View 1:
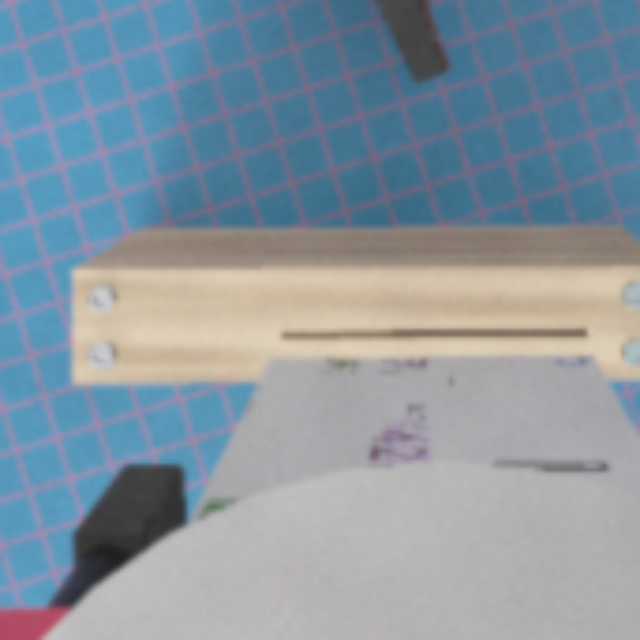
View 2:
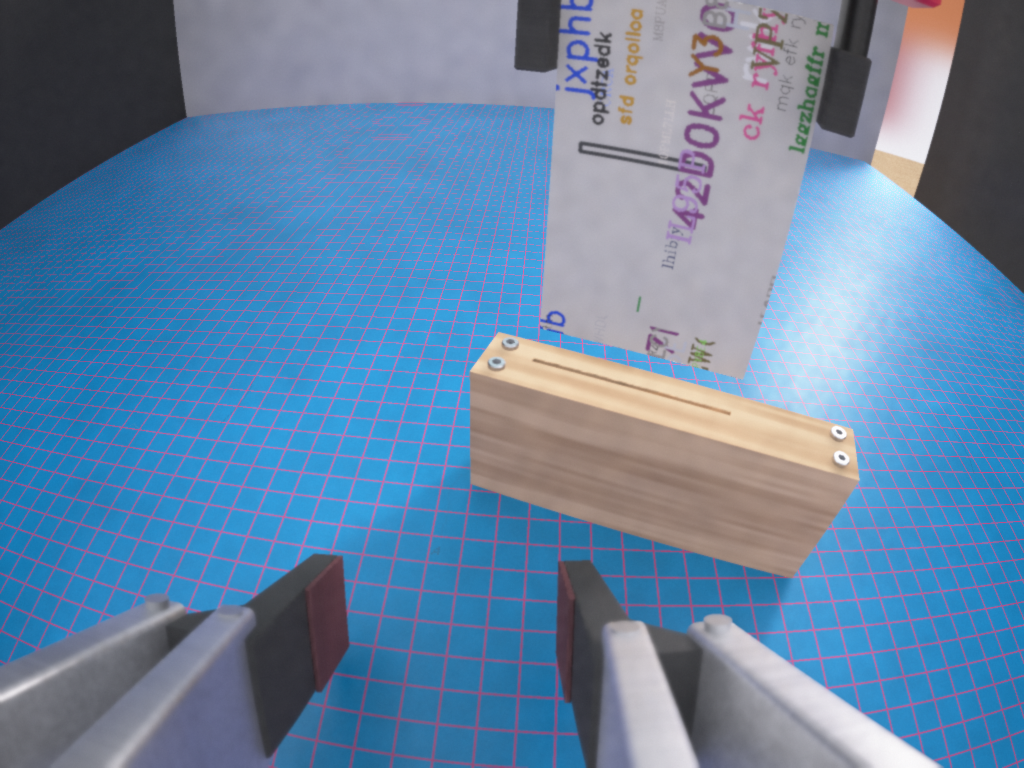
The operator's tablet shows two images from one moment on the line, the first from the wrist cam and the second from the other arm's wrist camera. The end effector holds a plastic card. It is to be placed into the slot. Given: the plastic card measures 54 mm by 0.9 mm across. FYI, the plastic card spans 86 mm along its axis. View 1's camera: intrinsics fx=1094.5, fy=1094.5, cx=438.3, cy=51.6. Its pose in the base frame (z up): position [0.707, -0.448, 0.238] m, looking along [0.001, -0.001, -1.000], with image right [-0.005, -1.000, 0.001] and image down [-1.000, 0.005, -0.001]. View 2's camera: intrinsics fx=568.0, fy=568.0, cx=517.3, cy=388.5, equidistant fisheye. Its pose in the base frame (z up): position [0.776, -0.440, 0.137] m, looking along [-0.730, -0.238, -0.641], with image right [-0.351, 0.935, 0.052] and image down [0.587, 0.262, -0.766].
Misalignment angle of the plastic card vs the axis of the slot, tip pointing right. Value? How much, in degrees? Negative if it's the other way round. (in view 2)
0.9

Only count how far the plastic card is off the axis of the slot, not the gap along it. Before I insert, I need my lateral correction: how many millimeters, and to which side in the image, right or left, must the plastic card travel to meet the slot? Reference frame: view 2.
0.6 mm, left

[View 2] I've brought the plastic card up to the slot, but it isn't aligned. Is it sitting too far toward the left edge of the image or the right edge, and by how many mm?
The right edge, 0.6 mm

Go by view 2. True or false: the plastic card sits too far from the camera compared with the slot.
True
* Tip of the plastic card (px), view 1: (432, 358)
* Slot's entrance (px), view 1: (435, 334)
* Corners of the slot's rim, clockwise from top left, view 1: (286, 331), (583, 329), (583, 337), (286, 338)
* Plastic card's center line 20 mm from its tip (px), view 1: (433, 396)
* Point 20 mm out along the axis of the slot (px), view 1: (434, 366)
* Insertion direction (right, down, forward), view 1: [0.00, 0.00, 1.00]
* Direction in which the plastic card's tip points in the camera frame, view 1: [-0.02, 0.00, 1.00]
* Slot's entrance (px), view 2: (630, 385)
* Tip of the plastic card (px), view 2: (640, 352)
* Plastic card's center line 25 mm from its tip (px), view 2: (657, 265)
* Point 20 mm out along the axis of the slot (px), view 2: (644, 322)
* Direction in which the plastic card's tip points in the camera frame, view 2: [-0.04, 0.77, 0.64]
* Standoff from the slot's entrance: 9.9 mm
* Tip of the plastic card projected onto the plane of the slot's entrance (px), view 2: (633, 382)
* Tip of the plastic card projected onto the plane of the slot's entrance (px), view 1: (432, 343)
